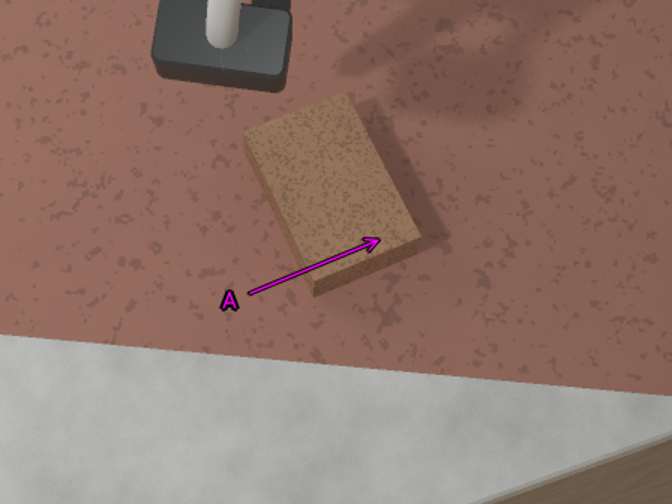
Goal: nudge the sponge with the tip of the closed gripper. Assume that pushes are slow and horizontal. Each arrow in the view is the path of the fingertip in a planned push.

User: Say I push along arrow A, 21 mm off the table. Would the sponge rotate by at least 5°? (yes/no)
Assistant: yes
